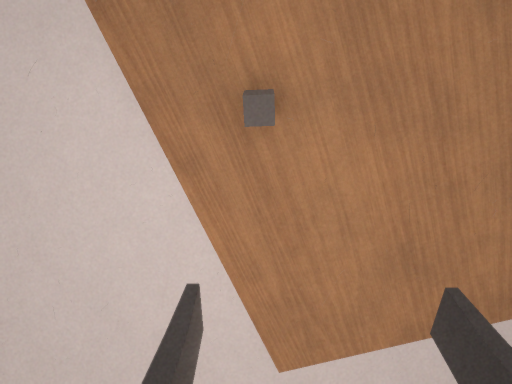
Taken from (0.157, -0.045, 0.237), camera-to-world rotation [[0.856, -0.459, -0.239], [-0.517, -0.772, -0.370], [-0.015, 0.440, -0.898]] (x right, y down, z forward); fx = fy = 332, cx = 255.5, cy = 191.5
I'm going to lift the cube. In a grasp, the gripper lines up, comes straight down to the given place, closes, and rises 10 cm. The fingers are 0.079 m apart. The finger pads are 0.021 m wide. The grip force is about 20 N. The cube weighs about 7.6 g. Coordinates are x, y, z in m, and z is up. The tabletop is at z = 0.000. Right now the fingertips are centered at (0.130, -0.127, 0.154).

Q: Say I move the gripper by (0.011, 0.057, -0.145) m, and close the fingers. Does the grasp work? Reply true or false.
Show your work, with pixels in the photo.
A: Open fingertips: (201, 80) and (321, 81)
Their height above the table: 0.010 m
Way in: clear.
The fingers overlap it by 0.011 m from their tips.
Width at the pads: 0.019 m
Once gripped, the pads press on it head-on.
Weight: about 7.6 g
Center of mass: (259, 107), 0.010 m horizontally from the middle of where it's gripped
The pads can hold that.
Answer: true
